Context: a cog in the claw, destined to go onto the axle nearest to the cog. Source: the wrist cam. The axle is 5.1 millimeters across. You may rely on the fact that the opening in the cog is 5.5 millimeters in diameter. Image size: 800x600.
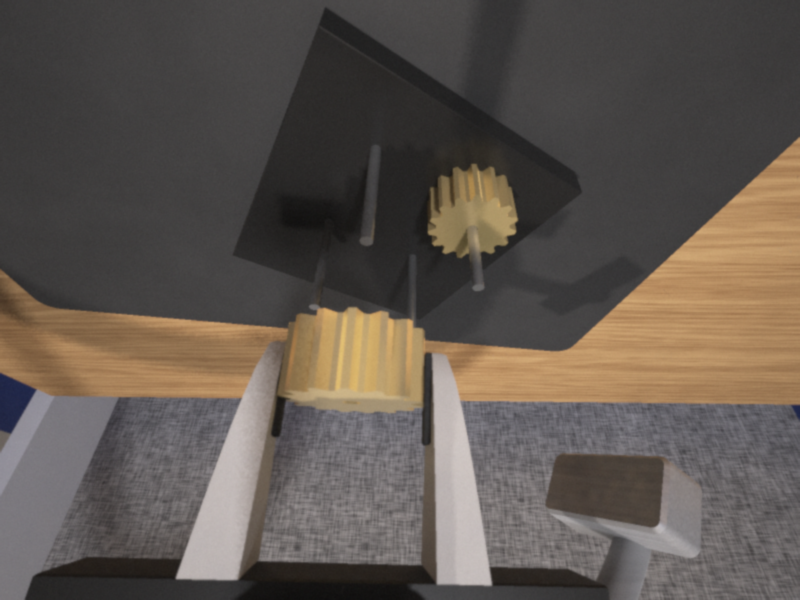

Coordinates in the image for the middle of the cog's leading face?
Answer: (358, 333)
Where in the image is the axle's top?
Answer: (366, 241)
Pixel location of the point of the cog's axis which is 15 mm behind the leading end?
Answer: (353, 380)
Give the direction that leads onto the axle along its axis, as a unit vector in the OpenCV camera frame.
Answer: [0.03, -0.83, 0.56]
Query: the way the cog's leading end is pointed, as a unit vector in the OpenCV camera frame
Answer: [0.04, -0.91, 0.41]
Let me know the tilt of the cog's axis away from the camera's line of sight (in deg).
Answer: 71
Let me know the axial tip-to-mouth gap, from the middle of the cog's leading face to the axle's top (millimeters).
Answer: 40.3
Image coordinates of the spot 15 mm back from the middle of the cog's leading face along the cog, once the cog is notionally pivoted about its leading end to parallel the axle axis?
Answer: (353, 377)
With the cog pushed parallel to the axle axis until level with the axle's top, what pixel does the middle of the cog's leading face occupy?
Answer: (367, 240)
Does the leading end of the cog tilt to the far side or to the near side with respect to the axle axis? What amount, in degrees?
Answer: 10° to the near side
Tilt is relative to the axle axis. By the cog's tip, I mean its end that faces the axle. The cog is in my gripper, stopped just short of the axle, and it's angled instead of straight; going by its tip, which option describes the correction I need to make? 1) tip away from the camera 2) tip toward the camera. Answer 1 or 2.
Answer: 1
